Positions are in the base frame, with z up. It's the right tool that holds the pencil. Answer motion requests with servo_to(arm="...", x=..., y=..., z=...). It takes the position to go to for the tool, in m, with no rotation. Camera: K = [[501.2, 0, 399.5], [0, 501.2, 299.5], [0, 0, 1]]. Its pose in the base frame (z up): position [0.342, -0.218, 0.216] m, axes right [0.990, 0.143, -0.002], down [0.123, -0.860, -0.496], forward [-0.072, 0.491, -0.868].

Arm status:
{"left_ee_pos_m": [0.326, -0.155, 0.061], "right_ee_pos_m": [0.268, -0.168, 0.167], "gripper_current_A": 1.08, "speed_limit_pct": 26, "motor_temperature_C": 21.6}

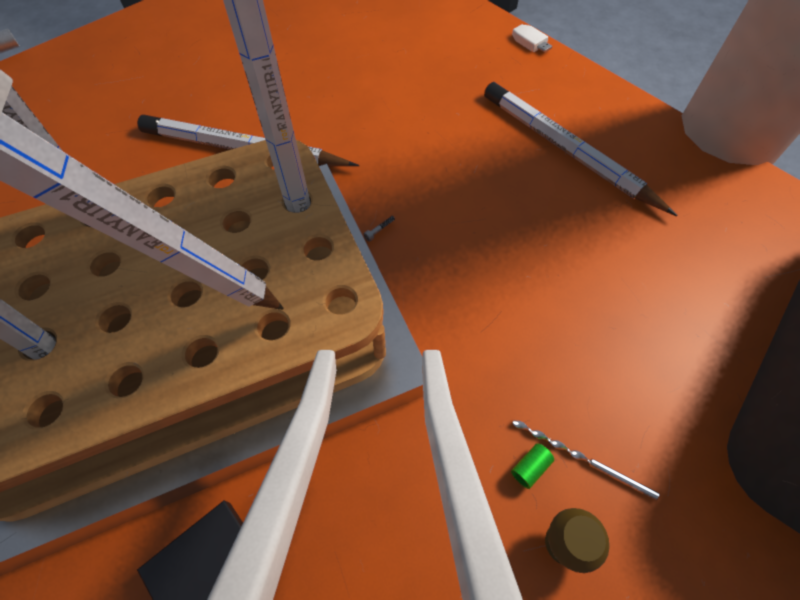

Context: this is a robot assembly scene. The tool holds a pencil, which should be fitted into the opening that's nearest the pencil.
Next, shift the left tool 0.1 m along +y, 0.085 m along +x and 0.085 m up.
servo_to(arm="left", x=0.411, y=-0.055, z=0.146)
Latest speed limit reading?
26%
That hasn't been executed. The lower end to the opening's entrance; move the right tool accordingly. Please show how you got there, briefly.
Now at [0.268, -0.168, 0.167]
Move by [-0.003, -0.005, -0.004]
x: 0.268 - 0.003 = 0.265
y: -0.168 - 0.005 = -0.173
z: 0.167 - 0.004 = 0.163
=> servo_to(arm="right", x=0.265, y=-0.173, z=0.163)
